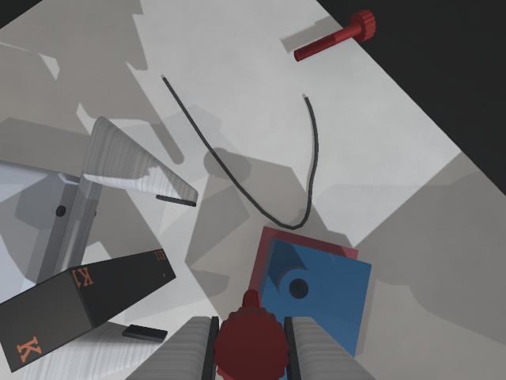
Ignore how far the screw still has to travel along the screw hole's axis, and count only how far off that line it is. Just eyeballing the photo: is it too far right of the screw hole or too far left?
It's too far left.

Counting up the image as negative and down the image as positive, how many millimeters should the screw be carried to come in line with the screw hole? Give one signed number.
-3.3 mm
